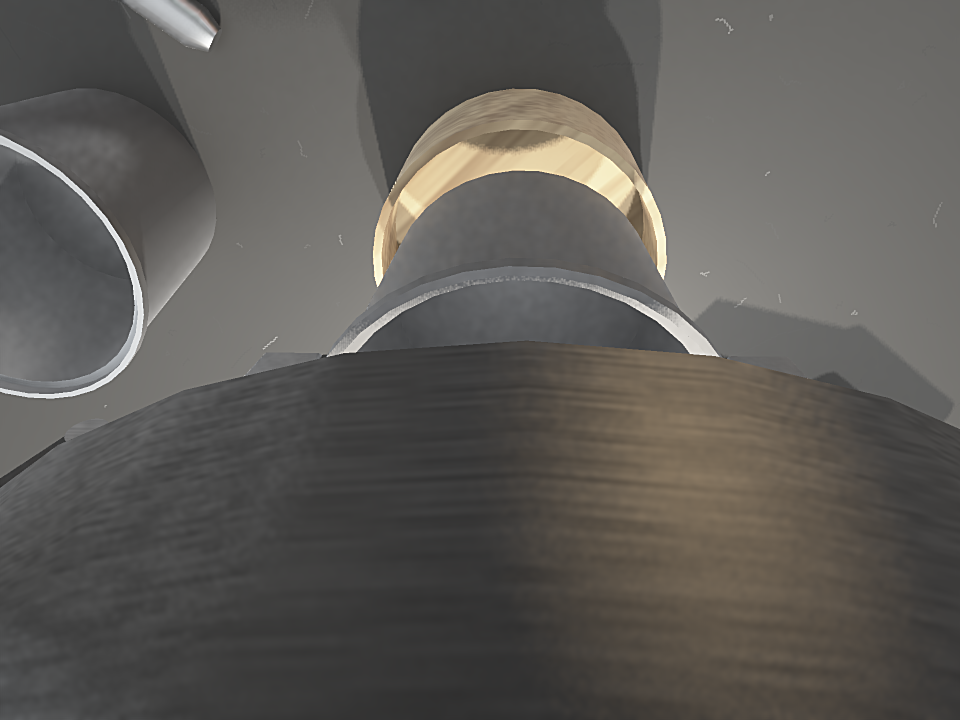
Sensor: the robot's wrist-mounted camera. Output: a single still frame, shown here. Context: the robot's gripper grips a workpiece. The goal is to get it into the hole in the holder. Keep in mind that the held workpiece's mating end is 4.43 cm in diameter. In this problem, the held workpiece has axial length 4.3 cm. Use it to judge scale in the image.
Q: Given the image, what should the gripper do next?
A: It's lined up and straight, so push it straight in.

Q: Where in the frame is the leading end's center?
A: (520, 298)

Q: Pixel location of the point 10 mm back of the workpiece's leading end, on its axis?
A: (520, 327)

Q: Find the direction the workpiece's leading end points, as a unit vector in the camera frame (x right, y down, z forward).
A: [0.05, -0.54, 0.84]

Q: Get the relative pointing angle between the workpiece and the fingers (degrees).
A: 0°

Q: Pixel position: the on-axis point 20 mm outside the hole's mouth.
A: (517, 321)

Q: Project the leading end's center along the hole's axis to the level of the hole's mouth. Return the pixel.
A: (520, 266)
